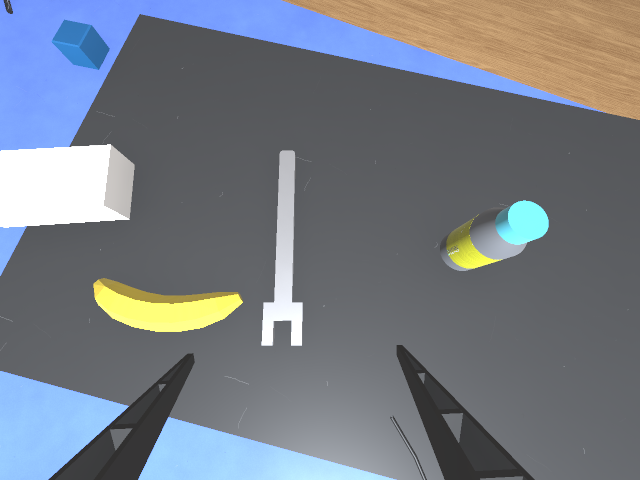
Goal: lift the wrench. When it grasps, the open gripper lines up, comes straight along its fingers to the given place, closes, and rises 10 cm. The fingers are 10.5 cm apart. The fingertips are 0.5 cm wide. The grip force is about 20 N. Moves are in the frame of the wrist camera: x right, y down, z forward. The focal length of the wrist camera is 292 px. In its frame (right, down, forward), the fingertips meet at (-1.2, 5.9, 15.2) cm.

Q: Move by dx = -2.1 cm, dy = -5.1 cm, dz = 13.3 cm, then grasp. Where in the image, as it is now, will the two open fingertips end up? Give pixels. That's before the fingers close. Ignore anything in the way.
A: (231, 249) and (339, 246)

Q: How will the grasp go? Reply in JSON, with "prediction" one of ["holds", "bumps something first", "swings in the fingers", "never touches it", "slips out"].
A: {"prediction": "holds"}

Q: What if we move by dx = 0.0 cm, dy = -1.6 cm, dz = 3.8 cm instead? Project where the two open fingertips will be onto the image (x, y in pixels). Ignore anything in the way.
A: (219, 309) and (381, 303)

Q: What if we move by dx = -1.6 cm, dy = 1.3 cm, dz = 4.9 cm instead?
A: (201, 348) and (354, 342)
